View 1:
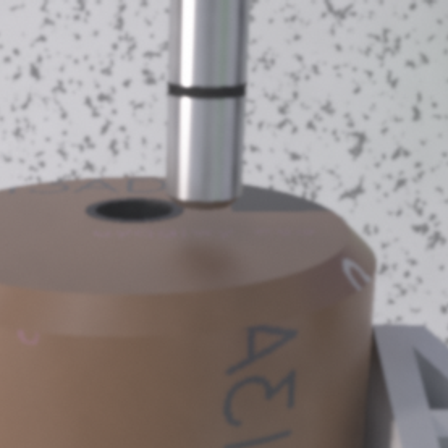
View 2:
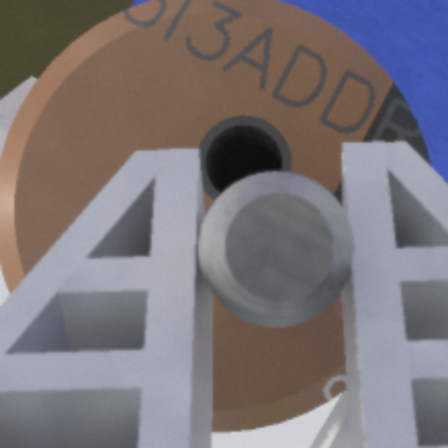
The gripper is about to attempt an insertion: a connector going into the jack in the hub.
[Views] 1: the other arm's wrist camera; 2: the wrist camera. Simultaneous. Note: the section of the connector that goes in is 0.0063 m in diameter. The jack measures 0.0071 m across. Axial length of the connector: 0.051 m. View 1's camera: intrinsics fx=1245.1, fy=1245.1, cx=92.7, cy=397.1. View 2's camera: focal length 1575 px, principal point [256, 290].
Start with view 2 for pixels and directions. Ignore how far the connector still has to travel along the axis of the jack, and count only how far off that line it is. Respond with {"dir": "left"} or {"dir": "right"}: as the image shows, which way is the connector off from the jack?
{"dir": "right"}
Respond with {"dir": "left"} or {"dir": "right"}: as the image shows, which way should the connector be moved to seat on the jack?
{"dir": "left"}
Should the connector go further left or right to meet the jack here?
left
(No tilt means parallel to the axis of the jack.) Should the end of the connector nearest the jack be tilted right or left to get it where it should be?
right
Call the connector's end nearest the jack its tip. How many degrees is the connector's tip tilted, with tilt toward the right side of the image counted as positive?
-2°
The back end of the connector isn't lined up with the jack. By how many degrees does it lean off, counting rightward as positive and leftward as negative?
+2°
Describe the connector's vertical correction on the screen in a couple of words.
Move it up
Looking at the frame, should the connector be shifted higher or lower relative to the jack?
Higher
